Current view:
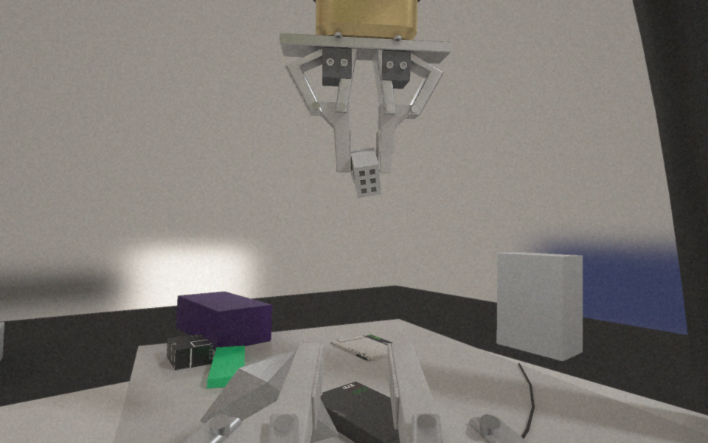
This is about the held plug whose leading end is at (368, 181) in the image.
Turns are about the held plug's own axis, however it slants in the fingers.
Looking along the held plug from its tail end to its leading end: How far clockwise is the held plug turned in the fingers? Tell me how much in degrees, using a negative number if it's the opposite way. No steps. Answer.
9.3
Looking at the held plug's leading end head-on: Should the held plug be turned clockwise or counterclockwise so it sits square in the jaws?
clockwise
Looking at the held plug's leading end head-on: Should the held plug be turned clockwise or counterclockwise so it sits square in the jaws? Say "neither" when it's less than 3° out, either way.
clockwise
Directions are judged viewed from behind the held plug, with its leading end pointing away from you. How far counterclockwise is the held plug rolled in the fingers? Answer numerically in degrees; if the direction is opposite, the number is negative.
-9.3
